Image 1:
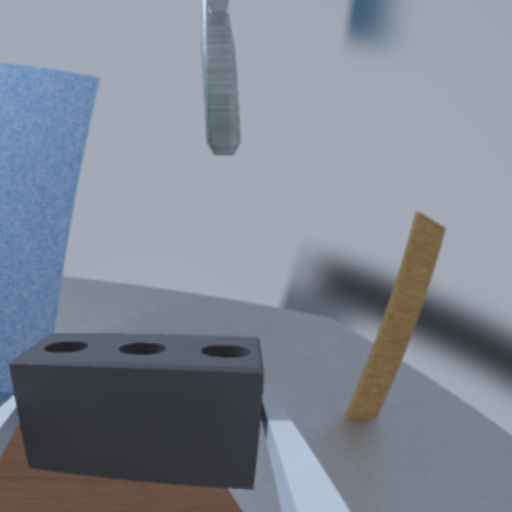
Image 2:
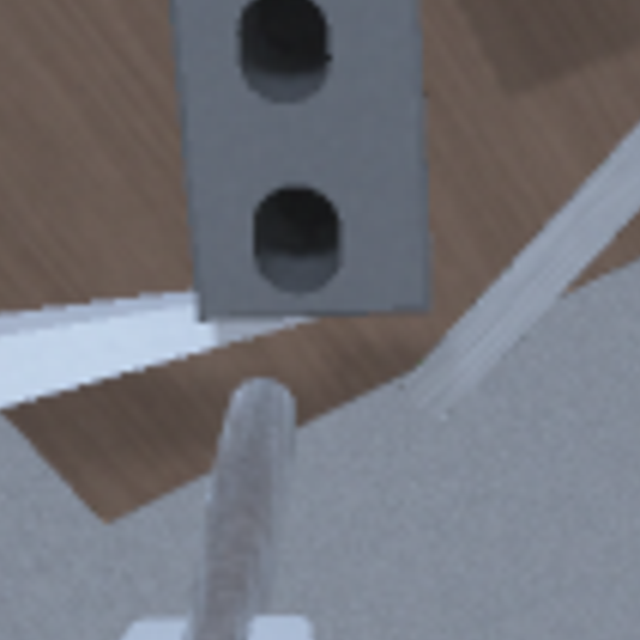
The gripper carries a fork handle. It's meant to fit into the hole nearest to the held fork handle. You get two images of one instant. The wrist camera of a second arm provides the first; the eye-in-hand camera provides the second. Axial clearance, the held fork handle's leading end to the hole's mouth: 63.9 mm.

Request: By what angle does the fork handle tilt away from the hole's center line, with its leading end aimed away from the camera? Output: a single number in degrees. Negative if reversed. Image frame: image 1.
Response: 0
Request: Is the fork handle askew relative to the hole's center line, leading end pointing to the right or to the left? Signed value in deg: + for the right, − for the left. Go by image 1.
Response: 0
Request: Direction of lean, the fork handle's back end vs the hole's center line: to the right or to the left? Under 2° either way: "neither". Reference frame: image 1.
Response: neither
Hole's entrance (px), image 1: (225, 351)
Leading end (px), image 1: (223, 154)
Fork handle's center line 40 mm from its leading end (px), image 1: (217, 40)
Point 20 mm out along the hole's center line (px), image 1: (226, 291)
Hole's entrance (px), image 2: (297, 240)
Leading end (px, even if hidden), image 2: (266, 410)
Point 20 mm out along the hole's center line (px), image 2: (288, 284)
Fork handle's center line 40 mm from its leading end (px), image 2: (232, 583)
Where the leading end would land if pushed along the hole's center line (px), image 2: (300, 239)
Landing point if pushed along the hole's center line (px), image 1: (225, 350)
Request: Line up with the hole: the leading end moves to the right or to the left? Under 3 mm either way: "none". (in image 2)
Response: none
